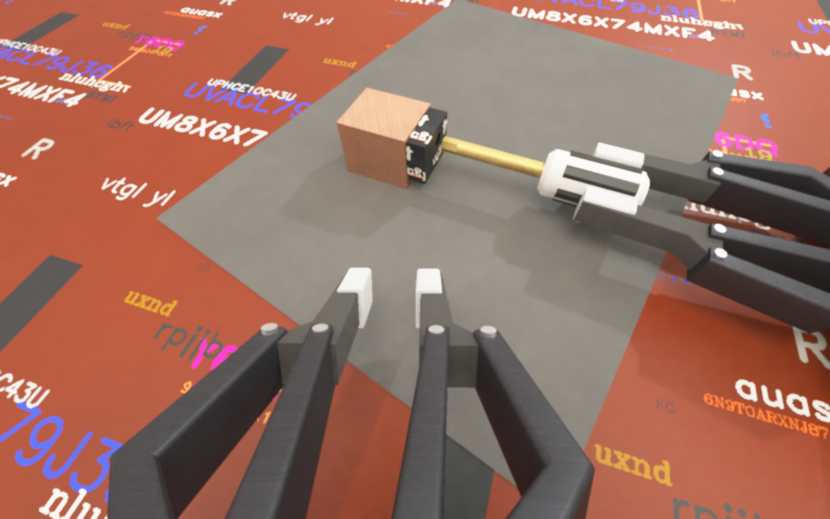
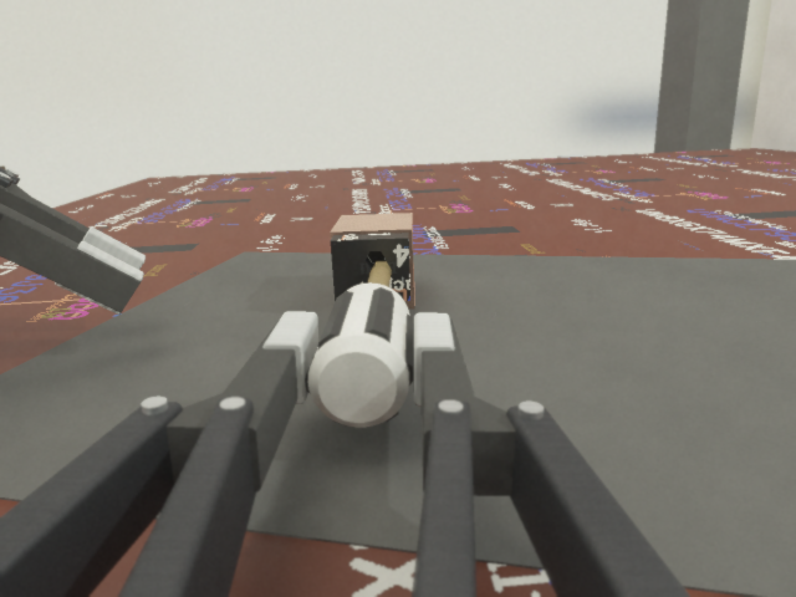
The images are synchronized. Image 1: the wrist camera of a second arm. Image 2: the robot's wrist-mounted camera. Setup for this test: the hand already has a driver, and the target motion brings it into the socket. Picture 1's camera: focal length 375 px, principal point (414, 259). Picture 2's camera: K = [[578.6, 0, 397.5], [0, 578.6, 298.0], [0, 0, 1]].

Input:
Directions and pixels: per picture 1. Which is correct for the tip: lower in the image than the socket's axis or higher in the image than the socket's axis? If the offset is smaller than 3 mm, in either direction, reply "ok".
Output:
ok
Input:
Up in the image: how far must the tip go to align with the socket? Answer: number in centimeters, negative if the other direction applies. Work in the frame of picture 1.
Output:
0.12
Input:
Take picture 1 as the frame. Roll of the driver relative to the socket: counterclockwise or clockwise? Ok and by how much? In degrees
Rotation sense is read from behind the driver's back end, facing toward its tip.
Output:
Clockwise, 2°
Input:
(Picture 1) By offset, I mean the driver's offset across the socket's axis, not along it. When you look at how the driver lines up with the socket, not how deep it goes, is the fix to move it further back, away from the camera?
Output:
No
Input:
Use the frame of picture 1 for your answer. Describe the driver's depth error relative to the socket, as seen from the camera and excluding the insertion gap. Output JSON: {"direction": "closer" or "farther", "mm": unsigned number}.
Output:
{"direction": "farther", "mm": 4.3}
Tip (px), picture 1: (442, 143)
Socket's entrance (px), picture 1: (437, 139)
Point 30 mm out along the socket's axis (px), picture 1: (487, 153)
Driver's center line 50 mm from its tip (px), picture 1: (525, 166)
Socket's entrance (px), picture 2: (375, 260)
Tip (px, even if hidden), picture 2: (381, 269)
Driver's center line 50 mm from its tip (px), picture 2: (373, 307)
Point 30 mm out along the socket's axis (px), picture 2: (370, 279)
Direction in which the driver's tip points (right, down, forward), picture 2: [0.03, -0.31, 0.95]
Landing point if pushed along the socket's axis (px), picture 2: (381, 268)
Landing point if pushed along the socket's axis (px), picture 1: (439, 142)
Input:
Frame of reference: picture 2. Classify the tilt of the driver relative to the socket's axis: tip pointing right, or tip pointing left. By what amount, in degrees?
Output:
0°
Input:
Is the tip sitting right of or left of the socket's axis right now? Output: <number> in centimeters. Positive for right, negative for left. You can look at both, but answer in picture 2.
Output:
0.33
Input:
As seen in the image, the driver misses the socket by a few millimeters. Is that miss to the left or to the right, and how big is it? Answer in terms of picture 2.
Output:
To the right, 3.3 mm
